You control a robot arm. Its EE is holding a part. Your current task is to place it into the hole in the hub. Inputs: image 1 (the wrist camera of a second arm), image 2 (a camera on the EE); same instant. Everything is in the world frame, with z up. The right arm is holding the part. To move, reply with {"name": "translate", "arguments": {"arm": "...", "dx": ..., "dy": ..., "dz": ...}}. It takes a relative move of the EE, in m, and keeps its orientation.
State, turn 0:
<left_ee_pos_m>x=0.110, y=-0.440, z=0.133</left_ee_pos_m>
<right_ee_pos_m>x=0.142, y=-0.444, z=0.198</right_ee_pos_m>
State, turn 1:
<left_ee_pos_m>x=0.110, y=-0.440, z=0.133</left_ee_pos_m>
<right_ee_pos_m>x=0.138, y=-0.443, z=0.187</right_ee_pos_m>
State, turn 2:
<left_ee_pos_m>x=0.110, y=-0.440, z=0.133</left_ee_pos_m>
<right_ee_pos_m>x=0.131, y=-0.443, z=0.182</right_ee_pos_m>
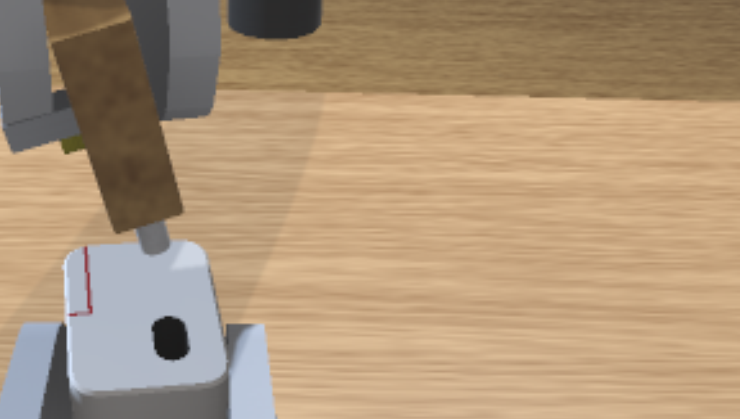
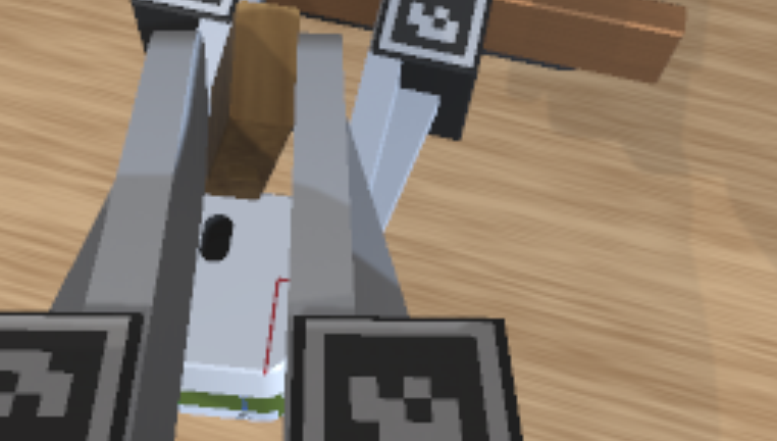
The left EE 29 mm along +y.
{"name": "translate", "arguments": {"arm": "left", "dx": 0.000, "dy": 0.029, "dz": 0.000}}
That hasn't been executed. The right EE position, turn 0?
x=0.142, y=-0.444, z=0.198
